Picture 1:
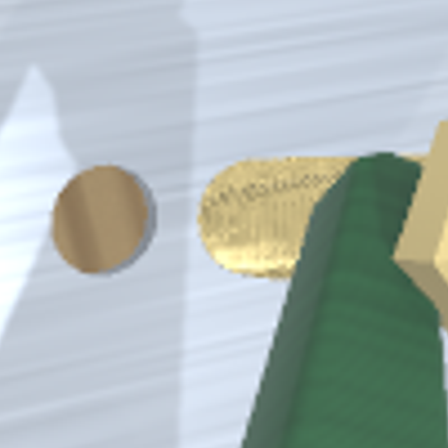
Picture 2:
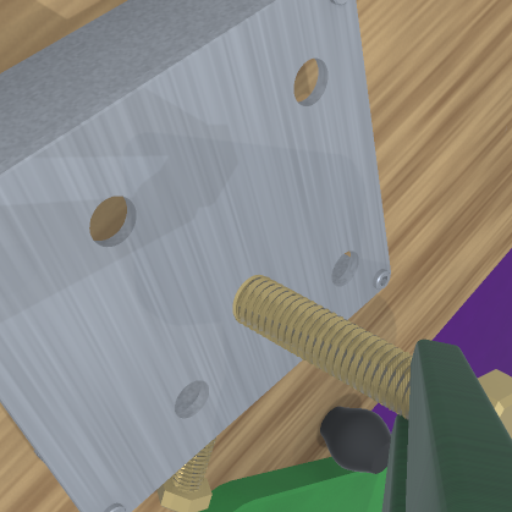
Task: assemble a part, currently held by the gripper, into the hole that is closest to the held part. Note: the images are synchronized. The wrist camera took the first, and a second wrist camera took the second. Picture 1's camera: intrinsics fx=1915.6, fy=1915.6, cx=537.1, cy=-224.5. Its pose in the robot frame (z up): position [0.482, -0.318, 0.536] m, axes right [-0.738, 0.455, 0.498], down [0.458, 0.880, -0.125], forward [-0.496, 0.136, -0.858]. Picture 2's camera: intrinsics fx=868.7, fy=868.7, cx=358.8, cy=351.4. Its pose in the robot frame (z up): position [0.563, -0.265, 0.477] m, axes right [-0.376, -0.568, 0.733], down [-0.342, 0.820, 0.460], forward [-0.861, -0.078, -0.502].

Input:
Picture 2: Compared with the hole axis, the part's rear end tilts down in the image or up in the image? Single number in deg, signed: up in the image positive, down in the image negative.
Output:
3
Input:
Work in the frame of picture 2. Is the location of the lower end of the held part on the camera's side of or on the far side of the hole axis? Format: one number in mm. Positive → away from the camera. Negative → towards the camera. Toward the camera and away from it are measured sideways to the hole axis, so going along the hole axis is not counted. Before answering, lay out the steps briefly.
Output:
Picture 2: tip at (250, 298), hole at (113, 221)
Picture 1: tip at (250, 216), hole at (104, 220)
Let g be the gap along the axis, d the offset away from picture 2's camera, and s the offset downward in picture 2
s ≈ -1.9 mm
In picture 2 it looks 27.3 mm out along the axis: 0.67 g + 0.74 d + 0.01 s = 27.3
In picture 1 it looks -3.1 mm across the axis (down is positive): -0.77 d + 0.64 s = -3.1
Solving: g = 38.1 mm, d = 2.4 mm
Answer: 2.4
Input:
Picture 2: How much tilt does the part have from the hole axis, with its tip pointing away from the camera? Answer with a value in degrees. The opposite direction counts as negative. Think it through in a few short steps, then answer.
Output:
Tip at (250, 298)
30 mm back along its center line: (378, 369)
If it were straight, that would be at (372, 375)
The difference has a component of 1.7 px away from the camera
At about 2.88 px/mm, that's 1.7 / 2.88 = 0.6 mm
Its rear end leans asin(0.6 / 30) = 1° that way, so its tip points towards the camera
Answer: -1
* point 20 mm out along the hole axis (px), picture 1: (169, 235)
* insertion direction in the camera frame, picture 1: [-0.50, 0.13, 0.86]
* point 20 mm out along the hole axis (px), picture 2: (175, 262)
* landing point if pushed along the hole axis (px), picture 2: (126, 218)
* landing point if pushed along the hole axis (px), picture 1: (113, 190)
